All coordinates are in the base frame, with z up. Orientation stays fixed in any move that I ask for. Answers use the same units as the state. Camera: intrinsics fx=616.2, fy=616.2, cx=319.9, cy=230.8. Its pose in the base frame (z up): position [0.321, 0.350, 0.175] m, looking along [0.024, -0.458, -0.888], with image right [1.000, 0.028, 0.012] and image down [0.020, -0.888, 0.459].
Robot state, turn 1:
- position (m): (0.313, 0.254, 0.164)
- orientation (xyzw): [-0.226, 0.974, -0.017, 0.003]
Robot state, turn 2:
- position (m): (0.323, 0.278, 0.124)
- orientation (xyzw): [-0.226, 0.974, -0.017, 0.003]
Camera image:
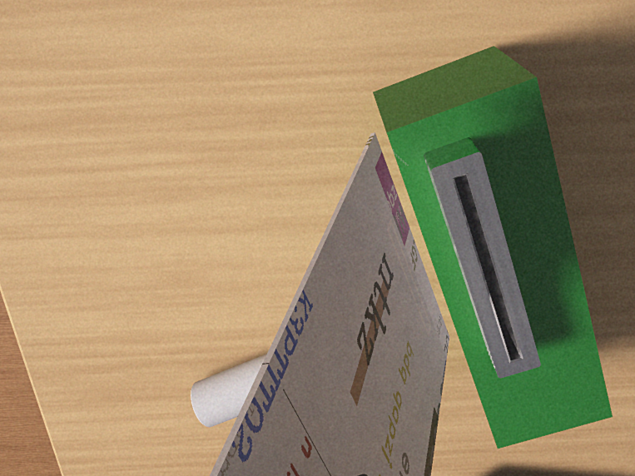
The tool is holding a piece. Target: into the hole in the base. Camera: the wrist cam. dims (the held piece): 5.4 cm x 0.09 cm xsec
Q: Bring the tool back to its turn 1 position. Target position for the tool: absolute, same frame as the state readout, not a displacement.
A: (0.313, 0.254, 0.164)
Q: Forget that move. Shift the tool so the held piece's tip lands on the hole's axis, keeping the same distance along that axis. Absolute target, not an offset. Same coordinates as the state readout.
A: (0.345, 0.264, 0.124)
